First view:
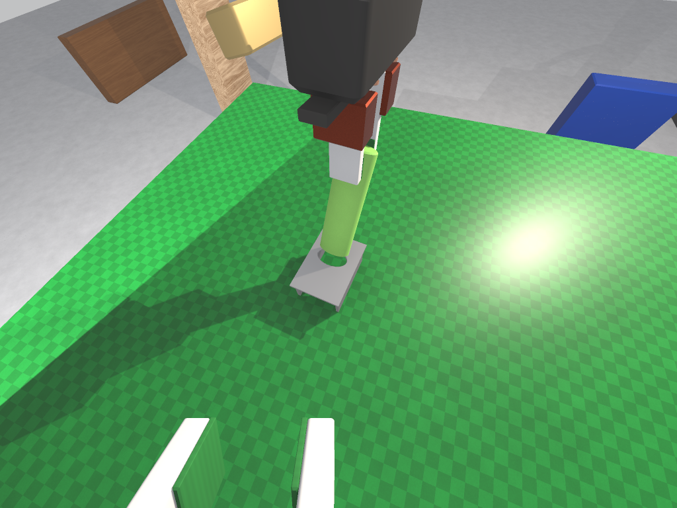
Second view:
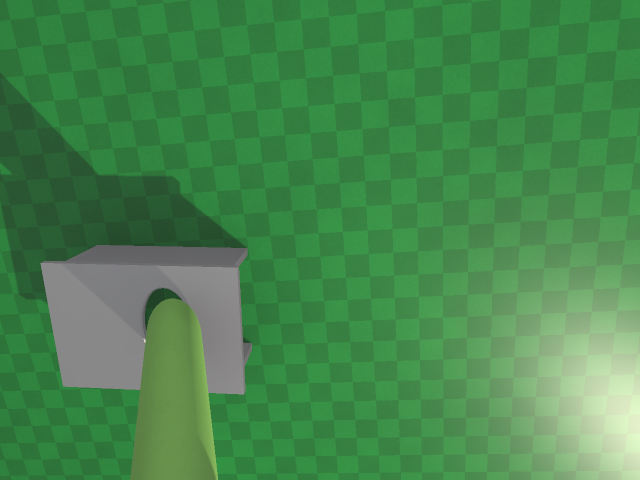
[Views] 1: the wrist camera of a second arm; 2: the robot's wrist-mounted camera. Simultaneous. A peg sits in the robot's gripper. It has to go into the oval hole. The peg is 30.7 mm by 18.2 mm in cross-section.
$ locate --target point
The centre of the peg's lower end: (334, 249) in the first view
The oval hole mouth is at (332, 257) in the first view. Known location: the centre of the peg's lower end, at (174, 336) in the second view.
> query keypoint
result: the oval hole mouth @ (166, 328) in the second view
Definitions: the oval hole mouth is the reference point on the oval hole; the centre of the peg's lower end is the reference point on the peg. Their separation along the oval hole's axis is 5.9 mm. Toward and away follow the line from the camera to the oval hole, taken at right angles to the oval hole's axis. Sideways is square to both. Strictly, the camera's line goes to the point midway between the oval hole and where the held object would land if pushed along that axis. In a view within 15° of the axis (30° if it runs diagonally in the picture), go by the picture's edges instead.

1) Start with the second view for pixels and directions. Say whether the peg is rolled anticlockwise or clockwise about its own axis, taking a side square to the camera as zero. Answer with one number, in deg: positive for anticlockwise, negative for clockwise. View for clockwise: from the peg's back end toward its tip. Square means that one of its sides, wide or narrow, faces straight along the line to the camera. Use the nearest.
5
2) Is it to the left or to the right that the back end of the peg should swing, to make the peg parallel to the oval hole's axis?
left
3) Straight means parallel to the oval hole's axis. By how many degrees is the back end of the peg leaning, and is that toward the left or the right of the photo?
19°, toward the right.
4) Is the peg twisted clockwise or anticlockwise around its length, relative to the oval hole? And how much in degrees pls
0°
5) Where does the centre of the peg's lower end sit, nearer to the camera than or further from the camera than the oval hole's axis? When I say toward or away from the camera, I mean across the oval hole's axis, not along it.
nearer
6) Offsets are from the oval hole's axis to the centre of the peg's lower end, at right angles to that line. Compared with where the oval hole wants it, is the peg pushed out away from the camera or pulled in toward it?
Pulled in
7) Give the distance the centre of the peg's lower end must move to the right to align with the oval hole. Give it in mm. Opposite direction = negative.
-4.1
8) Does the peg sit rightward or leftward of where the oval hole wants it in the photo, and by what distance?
Rightward, 4.1 mm
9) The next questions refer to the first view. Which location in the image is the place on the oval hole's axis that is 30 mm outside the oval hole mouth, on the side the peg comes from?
(330, 240)
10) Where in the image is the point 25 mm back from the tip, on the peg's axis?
(339, 229)
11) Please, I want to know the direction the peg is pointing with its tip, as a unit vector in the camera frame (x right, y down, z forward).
[-0.19, 0.74, 0.64]
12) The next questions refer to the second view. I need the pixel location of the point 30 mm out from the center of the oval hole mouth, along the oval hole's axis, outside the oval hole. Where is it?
(125, 374)
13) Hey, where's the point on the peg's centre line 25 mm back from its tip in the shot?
(174, 379)
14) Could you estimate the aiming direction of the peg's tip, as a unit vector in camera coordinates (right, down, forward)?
[-0.30, -0.32, 0.90]
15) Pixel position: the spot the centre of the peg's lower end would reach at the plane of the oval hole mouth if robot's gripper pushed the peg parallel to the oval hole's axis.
(181, 328)
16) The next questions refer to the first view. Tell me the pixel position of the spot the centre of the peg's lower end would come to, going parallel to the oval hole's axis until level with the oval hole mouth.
(334, 252)
